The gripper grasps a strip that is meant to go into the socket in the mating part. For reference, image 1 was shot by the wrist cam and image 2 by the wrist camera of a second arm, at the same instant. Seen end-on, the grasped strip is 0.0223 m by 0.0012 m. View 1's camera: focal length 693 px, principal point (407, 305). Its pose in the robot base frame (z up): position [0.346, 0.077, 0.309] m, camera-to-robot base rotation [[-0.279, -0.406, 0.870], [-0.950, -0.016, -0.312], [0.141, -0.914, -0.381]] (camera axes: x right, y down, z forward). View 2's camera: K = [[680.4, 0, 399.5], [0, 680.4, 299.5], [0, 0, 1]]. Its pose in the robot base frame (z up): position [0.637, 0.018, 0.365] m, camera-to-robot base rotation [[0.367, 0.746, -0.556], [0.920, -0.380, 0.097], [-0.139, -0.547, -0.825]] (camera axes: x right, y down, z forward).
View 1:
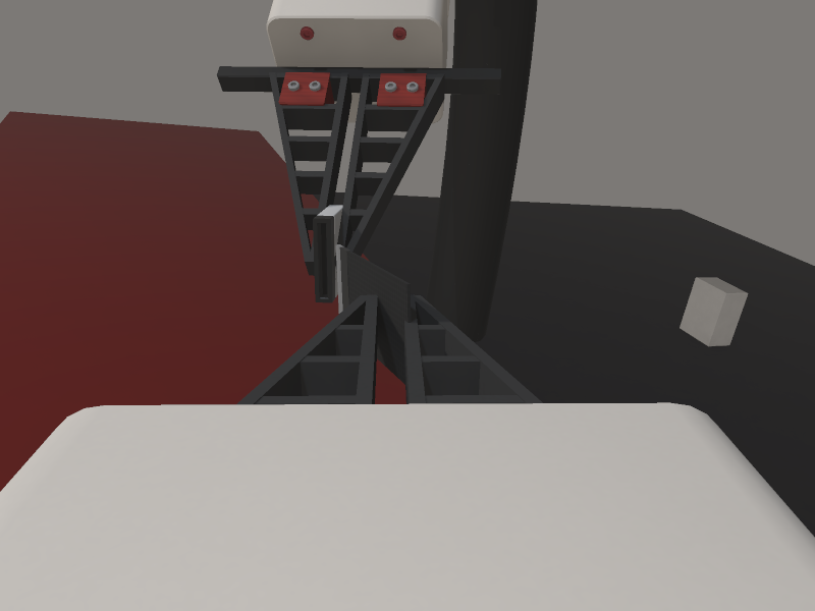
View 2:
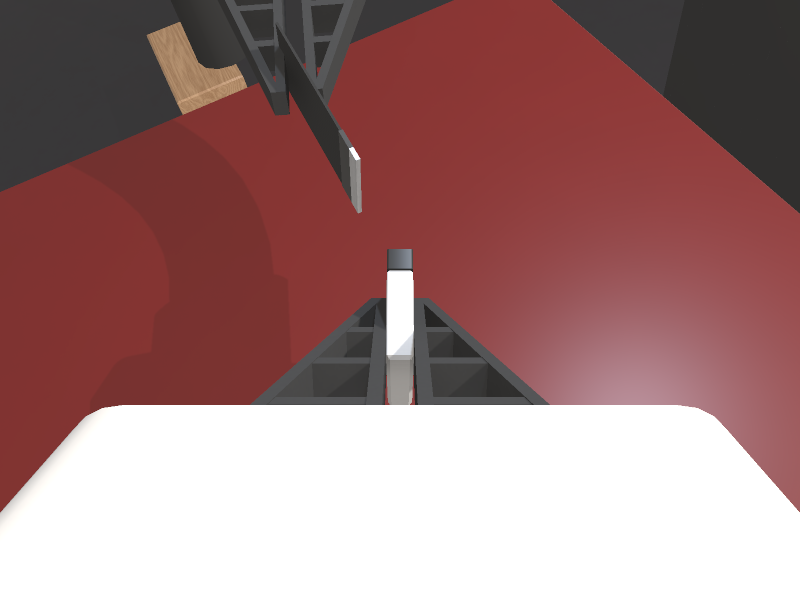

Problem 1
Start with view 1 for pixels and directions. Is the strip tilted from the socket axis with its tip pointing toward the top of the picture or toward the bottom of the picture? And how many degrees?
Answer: down, 3 degrees
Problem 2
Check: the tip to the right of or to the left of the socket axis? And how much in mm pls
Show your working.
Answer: Tip at (339, 285), socket at (322, 261)
Gap along the axis ≈ 27.1 mm
Pushed straight in, it lands at (355, 261)
Its miss has a component of 33.1 px to the right
Scale that way ≈ 3.2 px/mm
Offset = 33.1 / 3.2 = 10.3 mm
=> right, 10.3 mm
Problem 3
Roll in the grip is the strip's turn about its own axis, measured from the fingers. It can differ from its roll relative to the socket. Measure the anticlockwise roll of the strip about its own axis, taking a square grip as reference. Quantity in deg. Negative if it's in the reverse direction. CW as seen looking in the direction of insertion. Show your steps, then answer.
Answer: Across its tip, its midline runs from (337, 244) to (341, 324)
Square in the fingers, that would run from (338, 244) to (340, 324)
So it's rolled about 2° anticlockwise
=> +2
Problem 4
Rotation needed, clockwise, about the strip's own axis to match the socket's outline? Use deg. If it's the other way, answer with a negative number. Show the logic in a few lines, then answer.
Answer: Across its tip, its midline runs from (337, 244) to (341, 324)
Matched to the socket, that would run from (338, 244) to (340, 324)
So it's rolled about 1° anticlockwise
=> +1
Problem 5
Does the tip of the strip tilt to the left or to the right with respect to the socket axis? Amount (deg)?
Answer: left, 27 degrees
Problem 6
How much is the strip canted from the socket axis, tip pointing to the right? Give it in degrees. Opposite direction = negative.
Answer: -27
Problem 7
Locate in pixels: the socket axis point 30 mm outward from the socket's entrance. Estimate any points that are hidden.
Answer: (299, 288)
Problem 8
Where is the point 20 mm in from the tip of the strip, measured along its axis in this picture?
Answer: (362, 302)
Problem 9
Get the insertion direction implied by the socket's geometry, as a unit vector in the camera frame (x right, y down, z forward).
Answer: [0.09, -0.30, 0.95]
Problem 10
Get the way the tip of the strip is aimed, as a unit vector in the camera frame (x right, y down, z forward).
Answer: [-0.37, -0.23, 0.90]
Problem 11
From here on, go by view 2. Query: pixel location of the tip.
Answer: (359, 187)
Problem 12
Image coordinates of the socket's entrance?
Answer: (400, 280)
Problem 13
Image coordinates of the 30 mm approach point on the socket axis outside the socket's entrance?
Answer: (400, 179)
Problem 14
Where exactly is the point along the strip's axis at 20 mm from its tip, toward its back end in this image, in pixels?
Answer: (326, 131)
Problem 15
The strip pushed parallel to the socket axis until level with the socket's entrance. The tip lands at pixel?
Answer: (355, 279)
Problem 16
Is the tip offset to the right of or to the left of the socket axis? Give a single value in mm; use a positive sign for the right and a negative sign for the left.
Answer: -10.3
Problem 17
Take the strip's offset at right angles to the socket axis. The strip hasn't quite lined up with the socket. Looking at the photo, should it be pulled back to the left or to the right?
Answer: It should be pulled back to the right.
